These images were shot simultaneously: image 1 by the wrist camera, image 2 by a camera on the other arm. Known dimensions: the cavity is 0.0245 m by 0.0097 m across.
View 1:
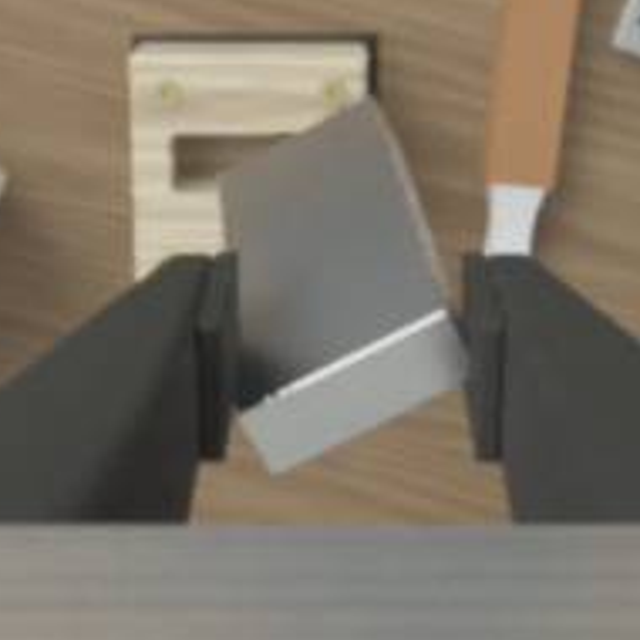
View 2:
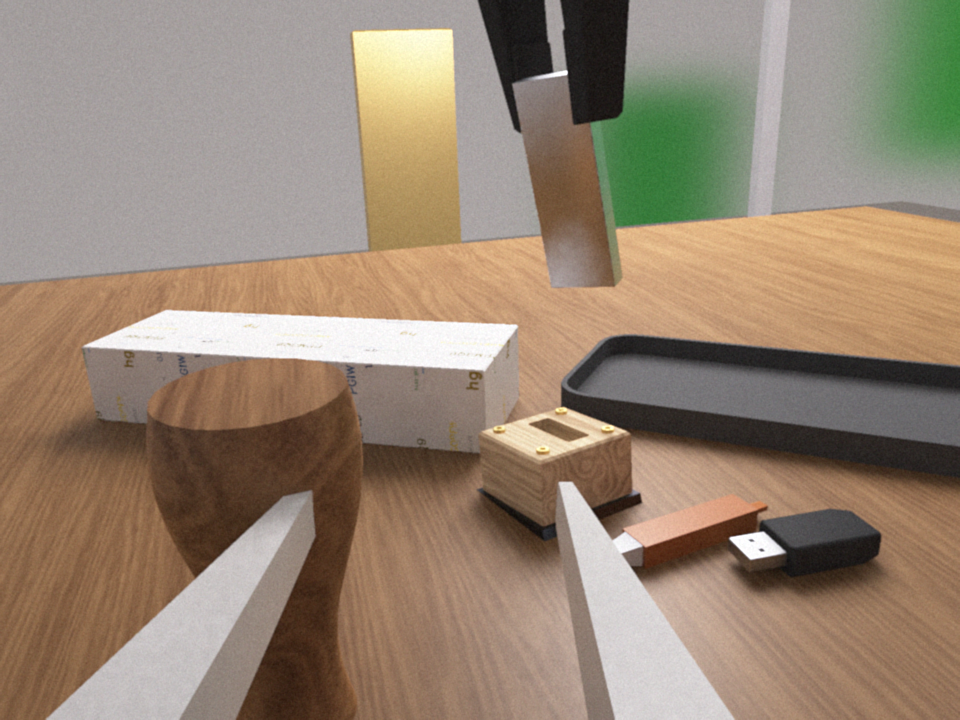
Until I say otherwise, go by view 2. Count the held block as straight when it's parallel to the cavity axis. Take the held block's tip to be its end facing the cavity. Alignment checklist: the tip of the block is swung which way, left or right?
right

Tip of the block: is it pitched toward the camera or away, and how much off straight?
Away, 10.5°

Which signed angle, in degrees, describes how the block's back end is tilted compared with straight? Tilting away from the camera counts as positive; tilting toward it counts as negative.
-10.5°

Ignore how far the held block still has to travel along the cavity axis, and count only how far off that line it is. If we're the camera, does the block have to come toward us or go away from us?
away from us

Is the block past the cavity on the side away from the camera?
No

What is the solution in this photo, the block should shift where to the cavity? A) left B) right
A

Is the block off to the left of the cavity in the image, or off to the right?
It's off to the right.

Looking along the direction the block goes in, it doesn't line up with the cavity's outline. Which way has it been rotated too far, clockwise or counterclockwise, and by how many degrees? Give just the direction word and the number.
counterclockwise 27.8

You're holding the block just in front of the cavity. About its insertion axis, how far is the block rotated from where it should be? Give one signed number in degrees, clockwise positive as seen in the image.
-27.8°

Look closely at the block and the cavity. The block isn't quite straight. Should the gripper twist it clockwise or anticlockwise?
clockwise

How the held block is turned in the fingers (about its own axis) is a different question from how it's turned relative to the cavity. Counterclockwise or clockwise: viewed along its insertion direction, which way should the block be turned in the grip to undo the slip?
It should be turned clockwise in the grip.

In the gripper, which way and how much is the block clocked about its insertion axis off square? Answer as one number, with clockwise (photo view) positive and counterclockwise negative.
-27.0°

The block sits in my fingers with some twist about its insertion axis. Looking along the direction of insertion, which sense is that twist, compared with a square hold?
Counterclockwise
